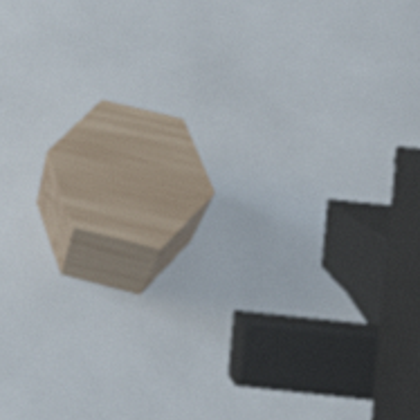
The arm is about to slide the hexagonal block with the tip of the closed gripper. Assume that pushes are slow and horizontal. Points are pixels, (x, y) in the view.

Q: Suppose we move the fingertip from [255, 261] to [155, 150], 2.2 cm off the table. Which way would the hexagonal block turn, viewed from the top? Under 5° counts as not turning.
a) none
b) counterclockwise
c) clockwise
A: b
